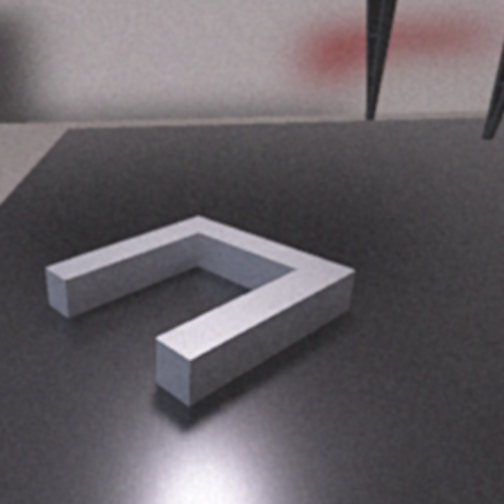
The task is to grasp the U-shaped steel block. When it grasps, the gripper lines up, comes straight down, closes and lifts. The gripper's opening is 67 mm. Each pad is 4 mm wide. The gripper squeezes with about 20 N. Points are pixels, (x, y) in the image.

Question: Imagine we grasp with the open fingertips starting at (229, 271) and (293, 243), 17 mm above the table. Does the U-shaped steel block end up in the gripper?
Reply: No.
